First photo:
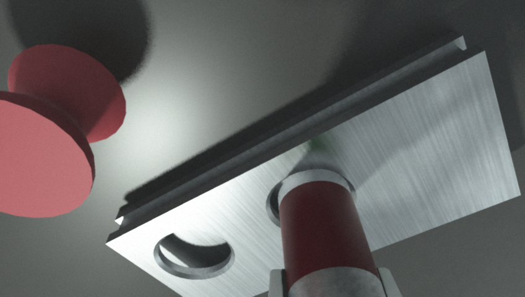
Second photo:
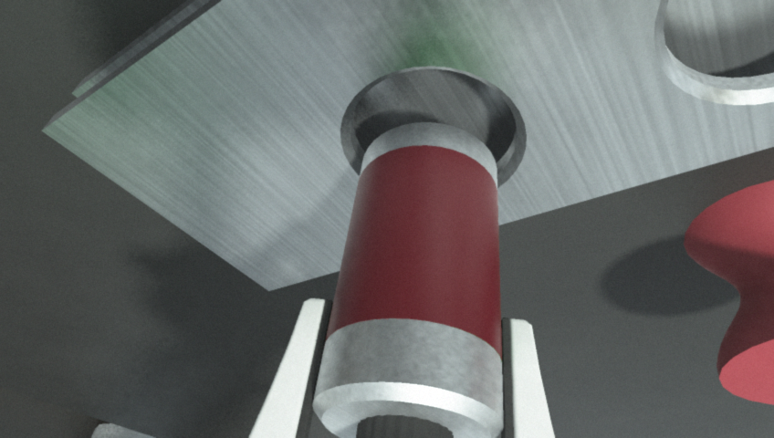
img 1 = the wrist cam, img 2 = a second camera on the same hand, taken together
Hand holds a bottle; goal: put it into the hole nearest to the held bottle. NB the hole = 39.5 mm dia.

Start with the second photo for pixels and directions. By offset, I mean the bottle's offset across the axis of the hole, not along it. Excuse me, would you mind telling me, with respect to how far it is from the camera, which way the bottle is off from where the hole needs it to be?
Too far from the camera
